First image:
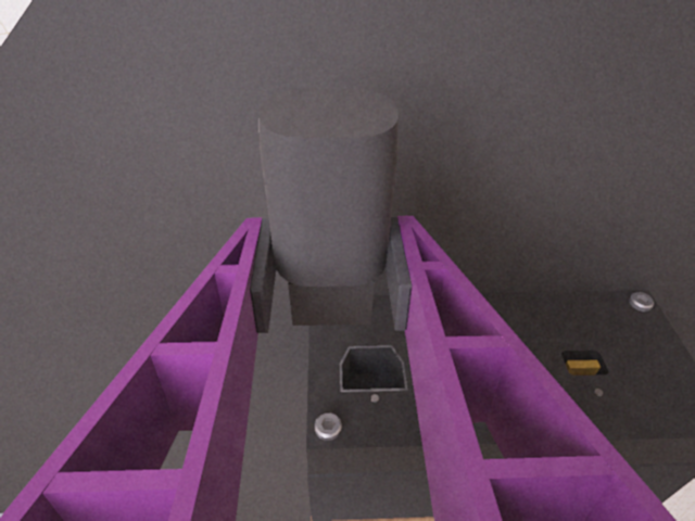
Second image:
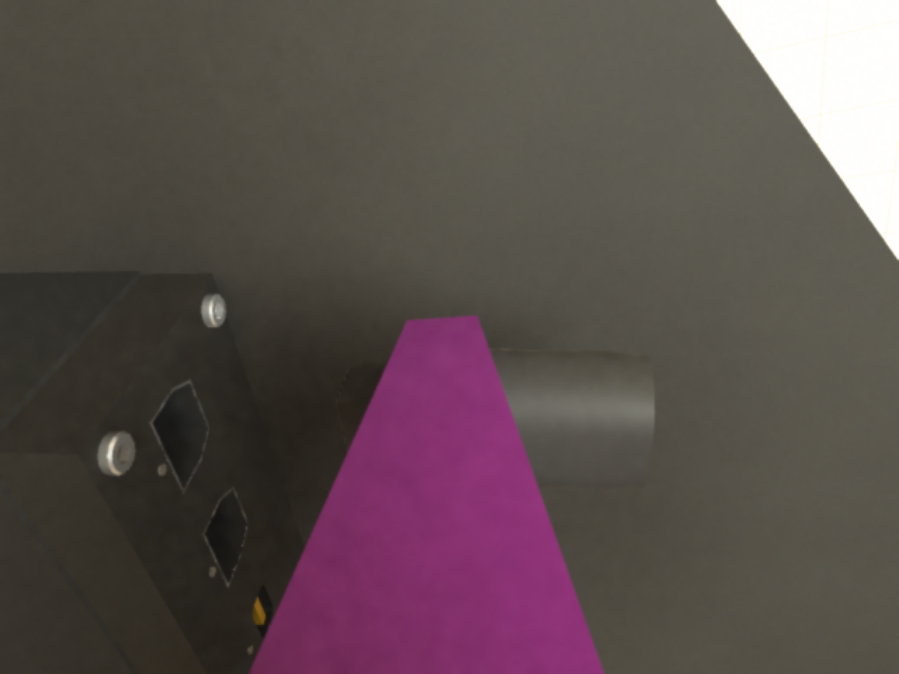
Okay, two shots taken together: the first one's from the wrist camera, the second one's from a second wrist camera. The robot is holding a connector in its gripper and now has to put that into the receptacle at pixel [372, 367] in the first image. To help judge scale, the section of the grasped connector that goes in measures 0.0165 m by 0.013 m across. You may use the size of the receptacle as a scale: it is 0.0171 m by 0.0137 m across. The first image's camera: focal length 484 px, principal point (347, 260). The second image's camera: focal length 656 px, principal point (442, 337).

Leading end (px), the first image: (331, 301)
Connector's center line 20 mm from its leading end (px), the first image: (330, 234)
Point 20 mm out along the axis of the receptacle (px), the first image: (375, 323)
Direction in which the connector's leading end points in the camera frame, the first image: [-0.02, 0.70, 0.71]
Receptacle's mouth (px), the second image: (184, 430)
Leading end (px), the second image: (353, 412)
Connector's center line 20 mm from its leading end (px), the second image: (476, 416)
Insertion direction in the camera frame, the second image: [-0.99, 0.00, 0.13]
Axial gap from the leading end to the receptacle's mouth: 35.9 mm
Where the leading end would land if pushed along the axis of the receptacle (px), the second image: (148, 409)
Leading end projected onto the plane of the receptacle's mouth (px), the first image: (332, 388)
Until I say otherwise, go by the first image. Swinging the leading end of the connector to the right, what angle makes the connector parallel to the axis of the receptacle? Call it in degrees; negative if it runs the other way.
0
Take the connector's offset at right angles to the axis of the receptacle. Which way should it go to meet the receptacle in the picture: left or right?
Right
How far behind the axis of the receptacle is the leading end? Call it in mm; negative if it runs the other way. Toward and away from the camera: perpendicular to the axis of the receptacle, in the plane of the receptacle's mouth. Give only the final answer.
-7.1
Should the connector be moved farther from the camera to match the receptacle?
Yes
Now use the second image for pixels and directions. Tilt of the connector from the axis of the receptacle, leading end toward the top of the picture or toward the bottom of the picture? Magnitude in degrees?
1° up
